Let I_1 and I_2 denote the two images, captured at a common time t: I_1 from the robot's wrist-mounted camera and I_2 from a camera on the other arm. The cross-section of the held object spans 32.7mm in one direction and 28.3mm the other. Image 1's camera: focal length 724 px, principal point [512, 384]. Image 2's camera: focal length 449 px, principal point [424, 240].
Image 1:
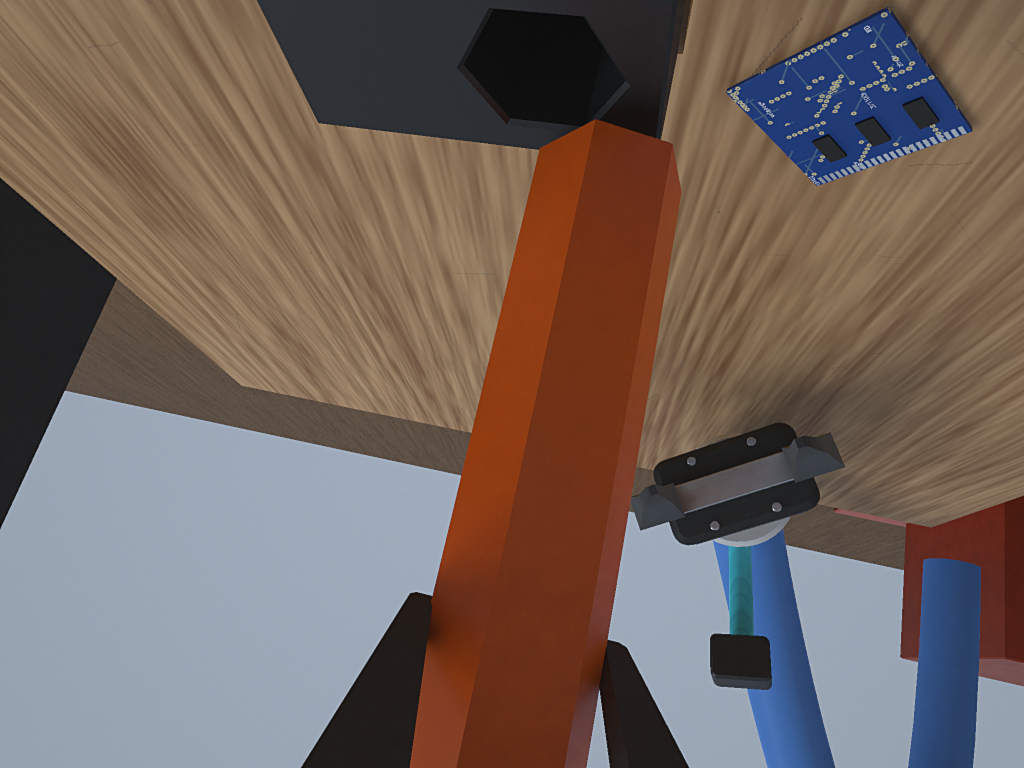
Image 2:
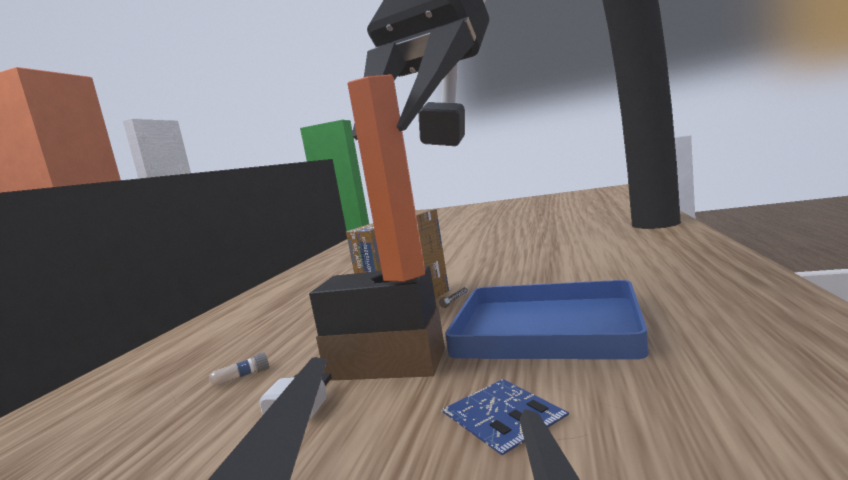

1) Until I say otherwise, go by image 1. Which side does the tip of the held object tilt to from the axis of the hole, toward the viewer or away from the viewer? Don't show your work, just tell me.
Toward
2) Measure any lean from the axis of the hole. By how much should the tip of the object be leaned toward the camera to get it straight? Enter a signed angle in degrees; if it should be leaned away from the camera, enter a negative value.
-2°
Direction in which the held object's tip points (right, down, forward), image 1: [0.21, -0.93, 0.30]
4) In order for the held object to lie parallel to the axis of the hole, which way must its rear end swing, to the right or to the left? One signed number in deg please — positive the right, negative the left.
-1
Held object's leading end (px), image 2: [404, 274]
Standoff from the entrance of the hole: 5.1 mm
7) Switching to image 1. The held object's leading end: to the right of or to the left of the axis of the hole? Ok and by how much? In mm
Right, 18.7 mm
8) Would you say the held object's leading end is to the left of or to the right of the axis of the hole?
Right
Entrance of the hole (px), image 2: [392, 276]
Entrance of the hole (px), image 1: [541, 76]
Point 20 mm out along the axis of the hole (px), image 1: [519, 158]
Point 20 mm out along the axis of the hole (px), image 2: [387, 250]
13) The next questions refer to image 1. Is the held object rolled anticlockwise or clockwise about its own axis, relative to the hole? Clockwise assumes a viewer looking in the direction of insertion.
Clockwise
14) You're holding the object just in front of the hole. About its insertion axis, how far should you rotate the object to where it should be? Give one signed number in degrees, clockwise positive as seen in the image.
-18°
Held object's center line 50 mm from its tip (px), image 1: [569, 380]
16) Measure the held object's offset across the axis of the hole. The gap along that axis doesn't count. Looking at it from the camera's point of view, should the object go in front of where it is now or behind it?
front
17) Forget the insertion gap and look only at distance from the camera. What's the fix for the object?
Move it toward the camera.
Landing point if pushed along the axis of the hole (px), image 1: [616, 148]
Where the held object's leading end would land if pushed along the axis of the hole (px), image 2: [406, 281]
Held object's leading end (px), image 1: [612, 167]
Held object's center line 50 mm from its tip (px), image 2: [392, 204]
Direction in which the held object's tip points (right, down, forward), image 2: [0.16, 0.96, 0.21]
